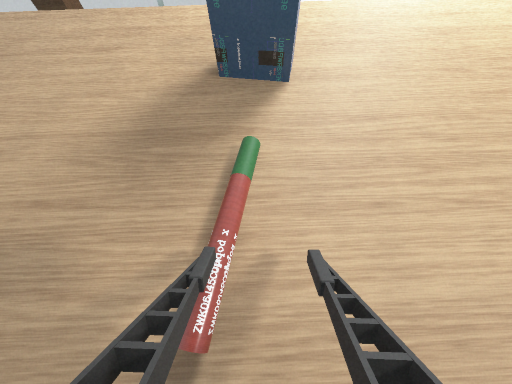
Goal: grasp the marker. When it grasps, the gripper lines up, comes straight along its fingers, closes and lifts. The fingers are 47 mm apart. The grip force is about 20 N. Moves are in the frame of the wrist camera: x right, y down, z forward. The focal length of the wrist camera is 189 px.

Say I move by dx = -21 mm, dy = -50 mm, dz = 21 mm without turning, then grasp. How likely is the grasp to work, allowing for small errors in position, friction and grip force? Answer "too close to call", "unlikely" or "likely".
unlikely

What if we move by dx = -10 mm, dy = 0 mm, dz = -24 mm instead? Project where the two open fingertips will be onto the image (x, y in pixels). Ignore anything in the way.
[178, 272] and [298, 275]

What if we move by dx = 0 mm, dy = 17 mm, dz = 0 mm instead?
[216, 286] and [307, 289]

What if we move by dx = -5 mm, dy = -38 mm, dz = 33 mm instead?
[218, 182] and [286, 183]
